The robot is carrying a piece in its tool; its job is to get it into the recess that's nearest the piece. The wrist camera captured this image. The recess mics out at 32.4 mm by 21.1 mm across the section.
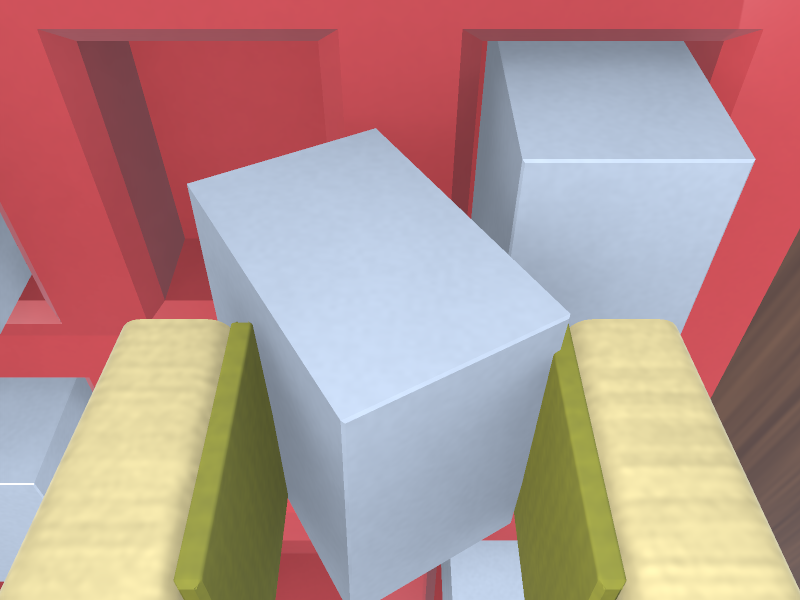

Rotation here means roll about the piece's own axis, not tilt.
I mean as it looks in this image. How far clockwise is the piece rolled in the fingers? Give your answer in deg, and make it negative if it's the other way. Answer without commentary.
2
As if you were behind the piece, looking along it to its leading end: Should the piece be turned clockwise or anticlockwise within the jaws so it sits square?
Anticlockwise
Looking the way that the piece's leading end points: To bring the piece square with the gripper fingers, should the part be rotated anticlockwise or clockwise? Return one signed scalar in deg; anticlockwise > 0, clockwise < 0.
2
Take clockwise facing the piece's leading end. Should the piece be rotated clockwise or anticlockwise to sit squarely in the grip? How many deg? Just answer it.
Clockwise, 2 degrees
